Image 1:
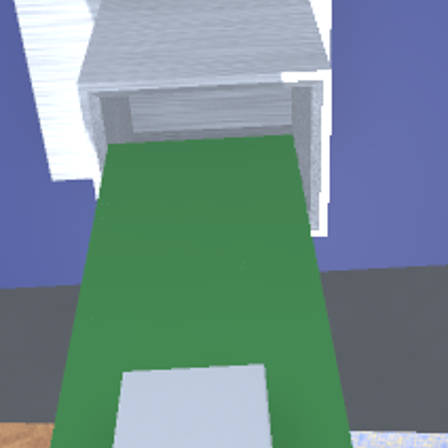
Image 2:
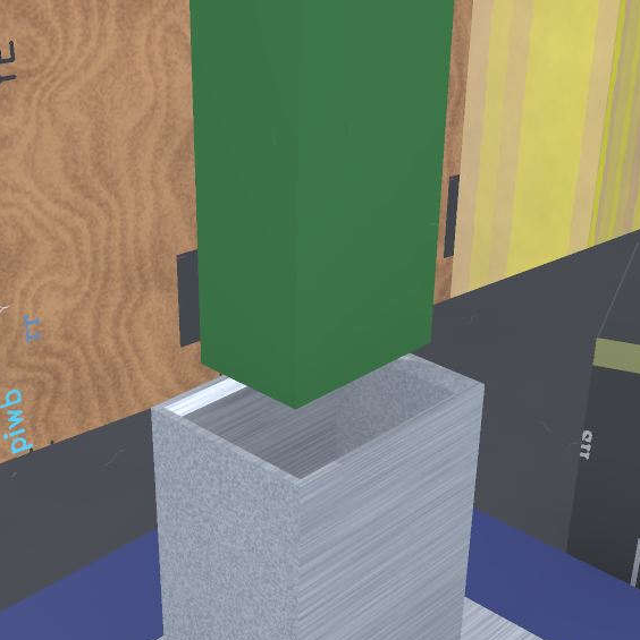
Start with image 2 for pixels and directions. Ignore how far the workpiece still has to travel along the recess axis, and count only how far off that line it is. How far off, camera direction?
2.6 mm too far from the camera.
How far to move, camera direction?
2.6 mm toward the camera.
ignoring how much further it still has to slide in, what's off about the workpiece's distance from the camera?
it's too far
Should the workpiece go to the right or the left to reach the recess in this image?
The right
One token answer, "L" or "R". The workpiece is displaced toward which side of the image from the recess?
L
